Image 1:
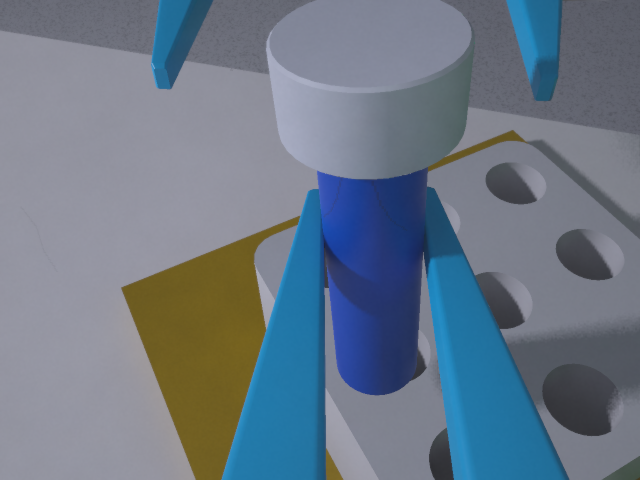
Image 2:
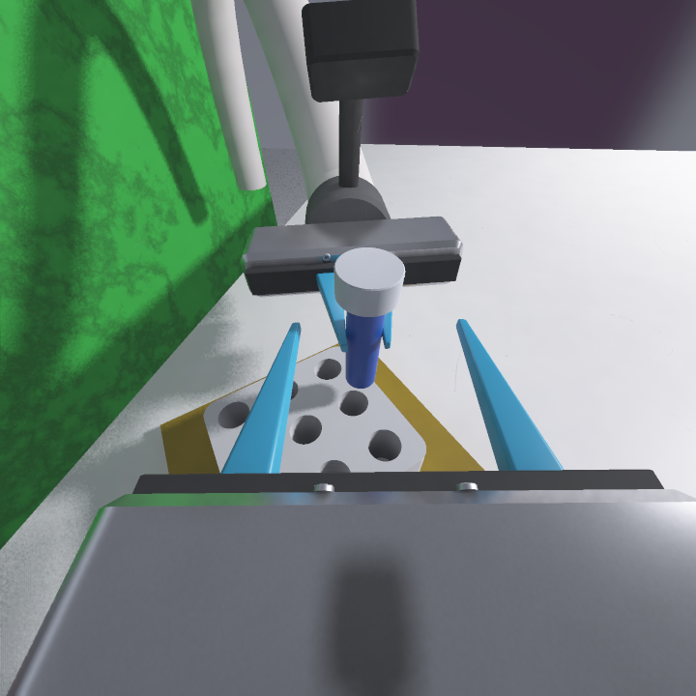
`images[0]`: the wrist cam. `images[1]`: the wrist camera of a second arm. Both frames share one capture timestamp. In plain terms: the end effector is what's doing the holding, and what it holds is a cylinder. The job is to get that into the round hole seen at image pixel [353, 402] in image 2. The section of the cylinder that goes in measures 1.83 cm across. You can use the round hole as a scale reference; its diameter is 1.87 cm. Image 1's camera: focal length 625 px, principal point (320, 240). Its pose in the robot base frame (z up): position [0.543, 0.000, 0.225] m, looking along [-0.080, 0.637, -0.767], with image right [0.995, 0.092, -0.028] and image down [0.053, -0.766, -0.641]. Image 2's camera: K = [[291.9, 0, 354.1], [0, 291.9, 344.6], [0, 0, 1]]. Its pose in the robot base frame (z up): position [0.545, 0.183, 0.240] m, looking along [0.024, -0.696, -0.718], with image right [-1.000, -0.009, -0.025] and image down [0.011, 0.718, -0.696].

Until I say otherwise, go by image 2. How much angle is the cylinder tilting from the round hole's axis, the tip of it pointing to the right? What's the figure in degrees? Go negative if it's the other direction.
-3

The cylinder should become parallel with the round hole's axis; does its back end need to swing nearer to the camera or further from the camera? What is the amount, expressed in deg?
Further, 5 deg

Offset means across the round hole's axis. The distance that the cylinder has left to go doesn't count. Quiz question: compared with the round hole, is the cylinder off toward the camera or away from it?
Away from it

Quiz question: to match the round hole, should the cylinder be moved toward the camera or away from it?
Toward it

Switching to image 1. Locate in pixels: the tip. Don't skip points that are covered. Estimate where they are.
(376, 360)

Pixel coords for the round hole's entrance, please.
(393, 350)

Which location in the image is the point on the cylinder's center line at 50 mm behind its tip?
(372, 195)

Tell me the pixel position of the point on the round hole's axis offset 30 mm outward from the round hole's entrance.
(402, 281)

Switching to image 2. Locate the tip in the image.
(360, 375)

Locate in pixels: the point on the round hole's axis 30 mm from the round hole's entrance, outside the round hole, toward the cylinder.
(351, 372)

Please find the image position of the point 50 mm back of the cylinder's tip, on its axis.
(365, 318)

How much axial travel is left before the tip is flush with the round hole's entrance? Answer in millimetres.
13.4 mm

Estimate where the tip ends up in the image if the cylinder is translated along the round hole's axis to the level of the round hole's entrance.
(360, 388)

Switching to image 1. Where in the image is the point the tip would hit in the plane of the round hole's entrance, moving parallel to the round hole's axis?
(374, 387)

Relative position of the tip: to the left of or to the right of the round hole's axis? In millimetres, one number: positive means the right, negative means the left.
-3.9

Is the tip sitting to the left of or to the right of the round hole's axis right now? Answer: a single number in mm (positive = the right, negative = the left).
-3.9
